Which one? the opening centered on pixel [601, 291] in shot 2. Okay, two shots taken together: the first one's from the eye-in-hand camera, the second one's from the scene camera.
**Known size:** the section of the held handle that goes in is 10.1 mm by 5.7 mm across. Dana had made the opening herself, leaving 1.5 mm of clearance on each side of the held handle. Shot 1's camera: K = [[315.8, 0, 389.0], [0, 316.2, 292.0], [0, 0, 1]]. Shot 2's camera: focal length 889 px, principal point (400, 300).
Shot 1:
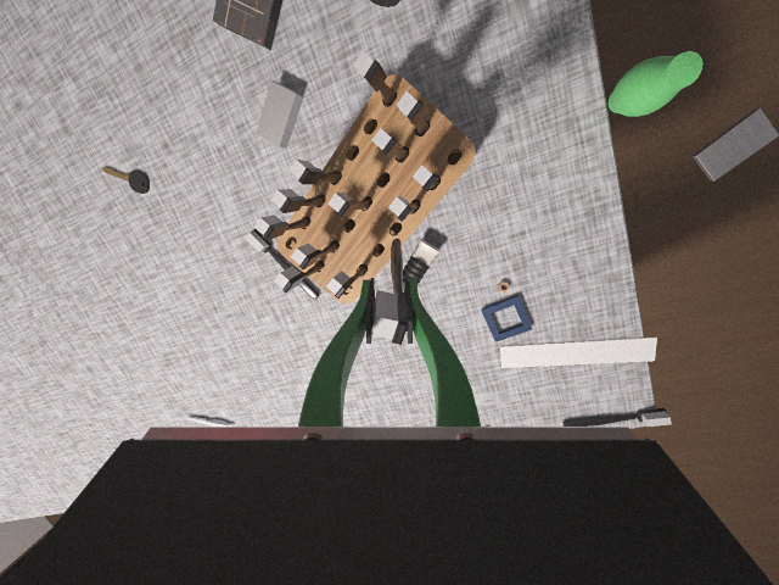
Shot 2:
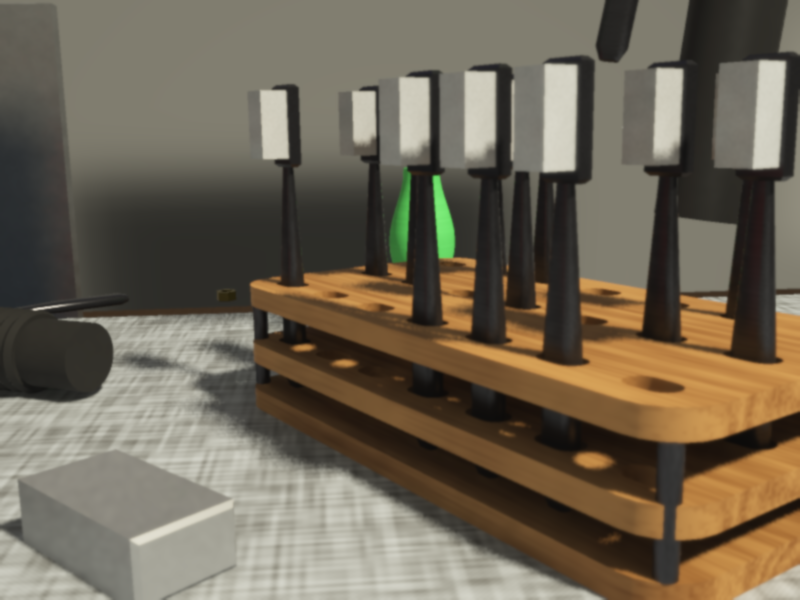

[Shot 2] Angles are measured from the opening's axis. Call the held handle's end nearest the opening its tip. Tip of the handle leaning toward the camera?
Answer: Yes
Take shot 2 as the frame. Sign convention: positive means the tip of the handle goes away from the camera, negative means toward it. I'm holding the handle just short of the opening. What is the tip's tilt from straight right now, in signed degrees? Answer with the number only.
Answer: -9
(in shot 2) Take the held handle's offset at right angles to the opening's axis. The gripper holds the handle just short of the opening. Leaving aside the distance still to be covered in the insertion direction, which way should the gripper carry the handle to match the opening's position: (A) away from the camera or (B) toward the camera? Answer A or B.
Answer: B
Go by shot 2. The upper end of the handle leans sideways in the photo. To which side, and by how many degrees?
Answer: Right, 11°
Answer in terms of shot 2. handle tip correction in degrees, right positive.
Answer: 11
